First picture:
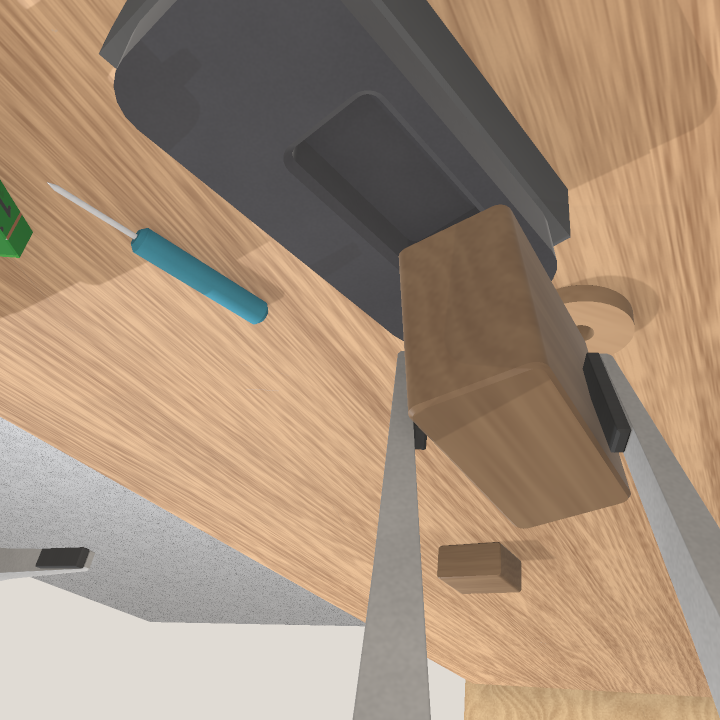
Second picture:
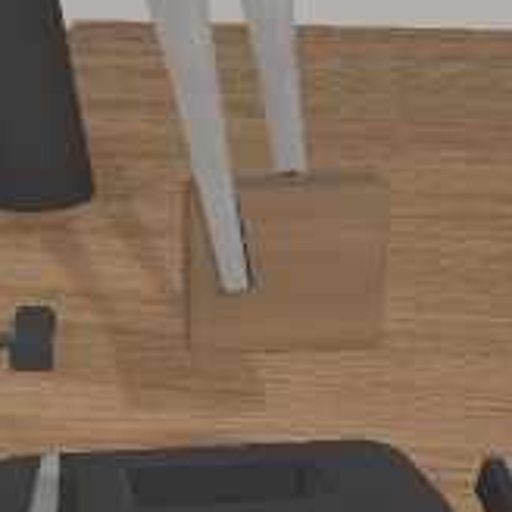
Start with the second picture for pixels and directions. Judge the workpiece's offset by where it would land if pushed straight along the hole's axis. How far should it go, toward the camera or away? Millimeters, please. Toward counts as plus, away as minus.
+18.5 mm
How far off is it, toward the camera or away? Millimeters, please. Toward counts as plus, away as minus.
-18.5 mm
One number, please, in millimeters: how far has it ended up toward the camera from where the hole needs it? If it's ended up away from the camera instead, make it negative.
-18.5 mm
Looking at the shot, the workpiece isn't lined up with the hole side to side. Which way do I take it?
Left
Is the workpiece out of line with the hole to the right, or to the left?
right
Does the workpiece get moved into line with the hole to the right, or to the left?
left
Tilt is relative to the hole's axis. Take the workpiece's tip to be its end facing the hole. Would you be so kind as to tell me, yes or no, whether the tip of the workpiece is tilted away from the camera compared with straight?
No
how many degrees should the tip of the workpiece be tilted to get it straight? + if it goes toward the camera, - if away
-2°
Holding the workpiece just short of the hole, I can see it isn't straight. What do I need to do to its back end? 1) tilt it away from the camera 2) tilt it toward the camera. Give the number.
2
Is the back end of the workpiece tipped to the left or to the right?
left
